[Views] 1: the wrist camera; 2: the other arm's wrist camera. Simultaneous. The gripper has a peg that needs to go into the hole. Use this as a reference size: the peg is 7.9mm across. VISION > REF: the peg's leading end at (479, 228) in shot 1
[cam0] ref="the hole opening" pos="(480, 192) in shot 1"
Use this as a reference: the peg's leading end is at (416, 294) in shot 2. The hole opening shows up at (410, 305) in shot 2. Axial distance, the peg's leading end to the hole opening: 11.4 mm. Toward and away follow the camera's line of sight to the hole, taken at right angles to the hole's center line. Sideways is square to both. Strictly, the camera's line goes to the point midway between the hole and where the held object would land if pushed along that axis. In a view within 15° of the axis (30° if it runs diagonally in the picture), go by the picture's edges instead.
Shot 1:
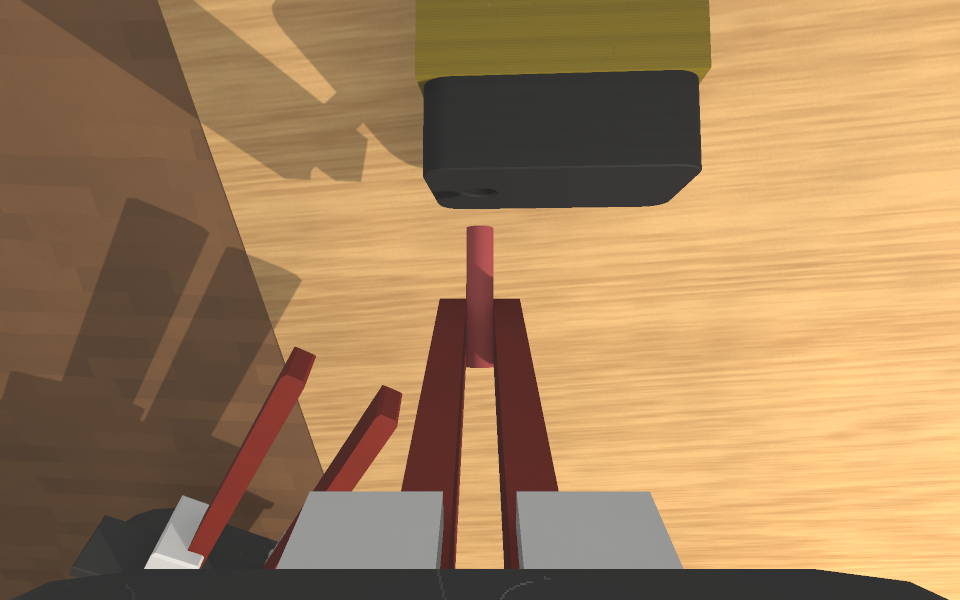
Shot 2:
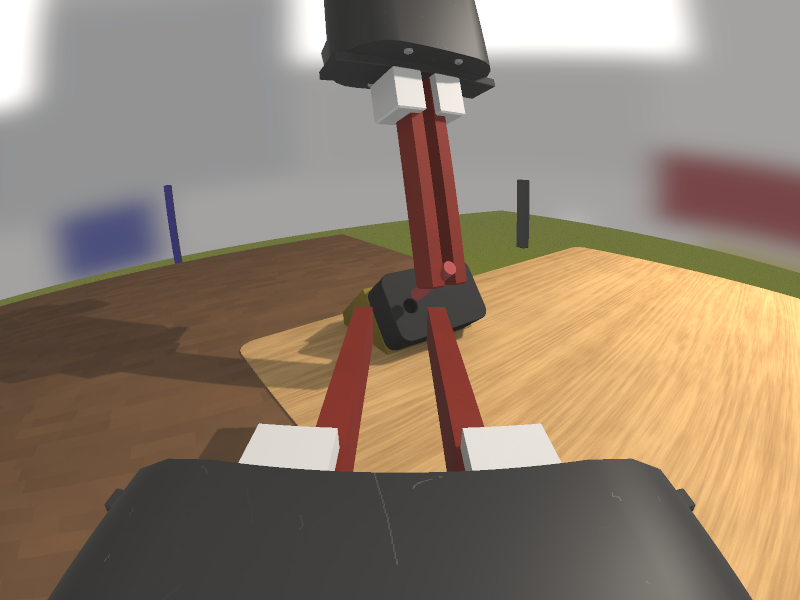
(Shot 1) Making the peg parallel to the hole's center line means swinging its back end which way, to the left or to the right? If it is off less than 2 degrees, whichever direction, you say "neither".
neither
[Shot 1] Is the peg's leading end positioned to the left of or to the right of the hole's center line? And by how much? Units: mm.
0 mm
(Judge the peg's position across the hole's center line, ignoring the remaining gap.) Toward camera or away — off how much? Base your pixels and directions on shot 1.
4 mm toward the camera.
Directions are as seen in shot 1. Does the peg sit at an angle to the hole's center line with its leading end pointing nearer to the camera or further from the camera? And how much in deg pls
0 degrees
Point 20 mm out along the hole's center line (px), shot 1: (480, 258)
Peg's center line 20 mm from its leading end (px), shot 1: (479, 296)
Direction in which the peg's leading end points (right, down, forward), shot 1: [0.00, -1.00, 0.09]
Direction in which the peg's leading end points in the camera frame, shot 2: [-0.41, 0.35, 0.84]
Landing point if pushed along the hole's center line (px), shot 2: (408, 300)
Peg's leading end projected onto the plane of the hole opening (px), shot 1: (479, 189)
